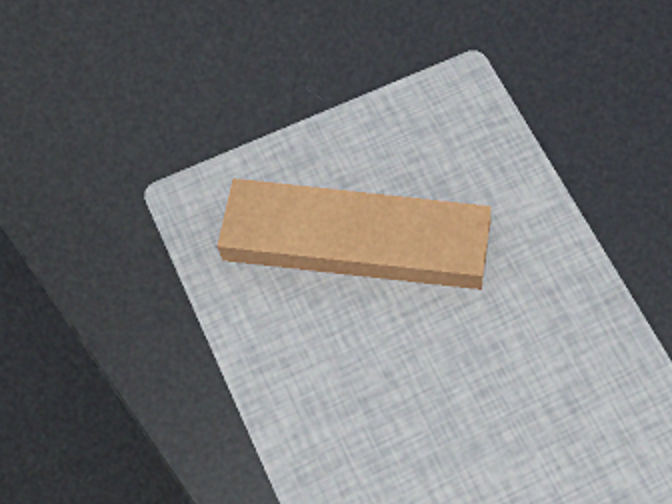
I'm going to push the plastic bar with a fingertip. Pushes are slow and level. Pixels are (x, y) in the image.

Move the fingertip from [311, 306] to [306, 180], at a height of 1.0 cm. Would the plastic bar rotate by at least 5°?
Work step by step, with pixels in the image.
In the image, it goes mostly up.
The center of mass is at [356, 233].
The push's line passes left of the center of mass.
Pushing up, left of the center of mass, turns it clockwise.
Answer: Yes.
